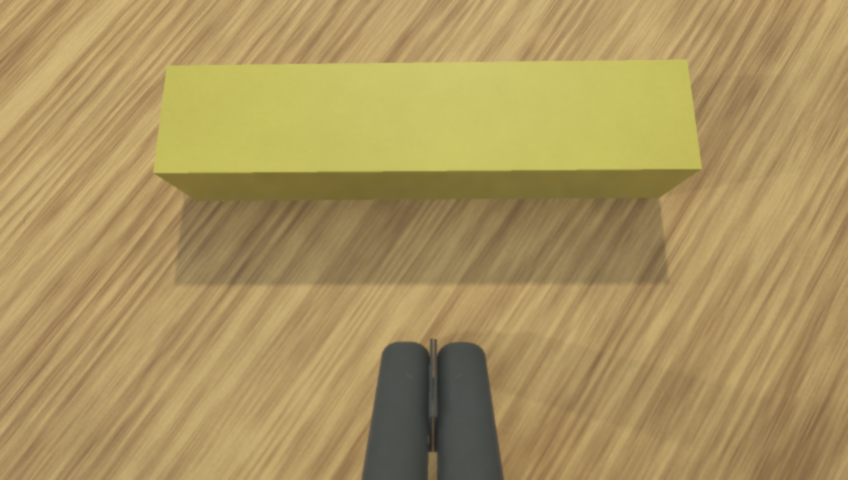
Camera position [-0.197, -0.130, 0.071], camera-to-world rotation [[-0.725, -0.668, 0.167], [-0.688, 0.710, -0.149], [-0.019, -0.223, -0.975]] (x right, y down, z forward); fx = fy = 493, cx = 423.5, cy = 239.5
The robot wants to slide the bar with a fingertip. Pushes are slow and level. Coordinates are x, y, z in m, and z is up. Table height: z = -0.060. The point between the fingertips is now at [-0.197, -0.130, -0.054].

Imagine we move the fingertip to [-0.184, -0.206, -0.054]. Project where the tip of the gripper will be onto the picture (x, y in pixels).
[588, 115]

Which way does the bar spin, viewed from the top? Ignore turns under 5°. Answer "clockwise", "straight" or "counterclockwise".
counterclockwise
